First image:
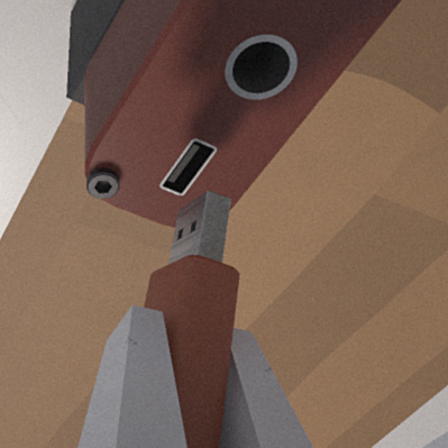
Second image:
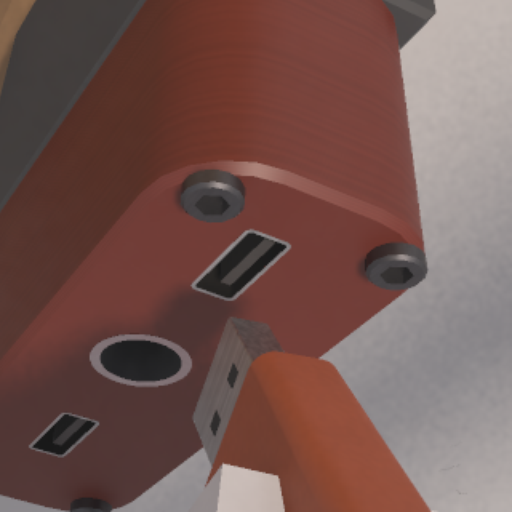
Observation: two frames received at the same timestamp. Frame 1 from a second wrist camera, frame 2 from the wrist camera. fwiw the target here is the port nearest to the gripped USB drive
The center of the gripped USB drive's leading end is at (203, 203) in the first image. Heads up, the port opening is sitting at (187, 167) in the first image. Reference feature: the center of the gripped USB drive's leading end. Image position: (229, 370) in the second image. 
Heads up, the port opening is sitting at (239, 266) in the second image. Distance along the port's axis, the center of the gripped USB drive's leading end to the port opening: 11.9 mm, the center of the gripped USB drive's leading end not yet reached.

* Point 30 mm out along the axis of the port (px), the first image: (221, 290)
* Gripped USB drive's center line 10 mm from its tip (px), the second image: (258, 429)

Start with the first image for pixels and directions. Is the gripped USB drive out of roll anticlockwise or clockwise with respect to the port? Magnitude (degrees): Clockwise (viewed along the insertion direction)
7 degrees anticlockwise

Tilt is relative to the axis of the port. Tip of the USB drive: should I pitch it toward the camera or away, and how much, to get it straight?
Away, 23°
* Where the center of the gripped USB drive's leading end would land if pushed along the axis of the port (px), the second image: (232, 272)

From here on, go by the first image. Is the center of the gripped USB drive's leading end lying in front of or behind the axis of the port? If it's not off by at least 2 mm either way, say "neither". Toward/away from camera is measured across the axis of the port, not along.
neither

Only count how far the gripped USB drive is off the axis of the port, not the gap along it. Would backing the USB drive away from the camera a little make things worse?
No

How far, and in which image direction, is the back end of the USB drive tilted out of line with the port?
23° to the left
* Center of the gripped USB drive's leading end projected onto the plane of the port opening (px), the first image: (192, 162)

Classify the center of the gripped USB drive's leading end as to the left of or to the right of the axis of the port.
Right

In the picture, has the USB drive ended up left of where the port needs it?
No

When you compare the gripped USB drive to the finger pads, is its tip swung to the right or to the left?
Right

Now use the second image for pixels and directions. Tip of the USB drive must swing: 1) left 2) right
2

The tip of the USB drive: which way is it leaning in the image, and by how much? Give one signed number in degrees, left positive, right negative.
17°
